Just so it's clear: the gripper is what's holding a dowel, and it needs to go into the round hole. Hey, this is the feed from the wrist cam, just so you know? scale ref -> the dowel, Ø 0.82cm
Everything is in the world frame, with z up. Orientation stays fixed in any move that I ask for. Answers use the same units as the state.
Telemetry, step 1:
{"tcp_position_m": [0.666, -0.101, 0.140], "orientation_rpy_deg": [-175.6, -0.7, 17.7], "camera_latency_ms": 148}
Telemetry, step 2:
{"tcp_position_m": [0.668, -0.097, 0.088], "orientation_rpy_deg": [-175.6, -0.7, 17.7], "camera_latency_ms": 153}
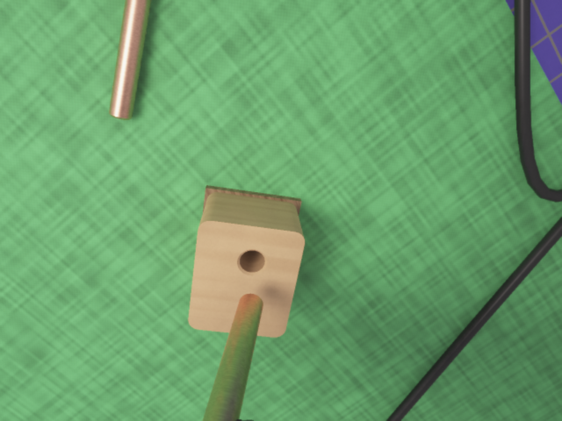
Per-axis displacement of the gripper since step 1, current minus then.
[0.002, 0.004, -0.052]
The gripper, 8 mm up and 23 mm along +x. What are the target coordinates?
[0.691, -0.097, 0.096]
